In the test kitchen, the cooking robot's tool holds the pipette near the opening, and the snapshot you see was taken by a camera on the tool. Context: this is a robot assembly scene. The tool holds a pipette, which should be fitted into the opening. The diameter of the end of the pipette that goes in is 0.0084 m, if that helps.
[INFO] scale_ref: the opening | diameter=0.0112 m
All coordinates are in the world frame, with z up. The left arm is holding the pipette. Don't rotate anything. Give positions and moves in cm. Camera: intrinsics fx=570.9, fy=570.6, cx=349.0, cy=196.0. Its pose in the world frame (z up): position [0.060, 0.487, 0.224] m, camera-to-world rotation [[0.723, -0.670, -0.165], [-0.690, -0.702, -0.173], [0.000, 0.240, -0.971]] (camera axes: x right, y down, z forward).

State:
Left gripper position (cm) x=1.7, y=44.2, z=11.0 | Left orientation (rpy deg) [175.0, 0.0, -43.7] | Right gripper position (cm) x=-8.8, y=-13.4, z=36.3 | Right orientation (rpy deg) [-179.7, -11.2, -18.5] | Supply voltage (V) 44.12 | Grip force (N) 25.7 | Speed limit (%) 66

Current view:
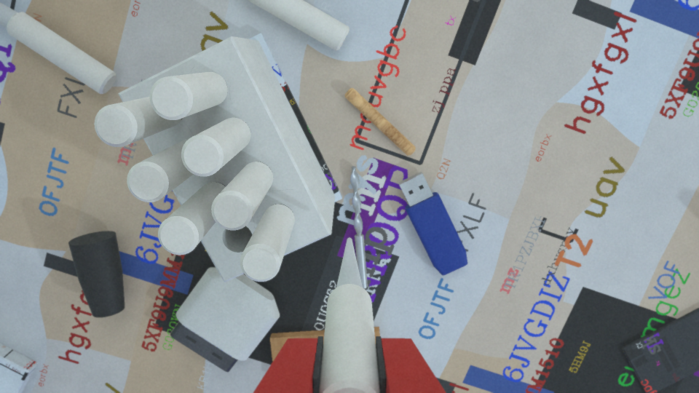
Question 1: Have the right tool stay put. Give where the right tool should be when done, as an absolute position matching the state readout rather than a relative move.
x=-8.8, y=-13.4, z=36.3

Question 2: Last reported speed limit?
66%

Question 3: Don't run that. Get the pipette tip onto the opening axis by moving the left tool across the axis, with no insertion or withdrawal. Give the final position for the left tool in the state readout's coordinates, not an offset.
x=-1.4, y=46.9, z=11.0
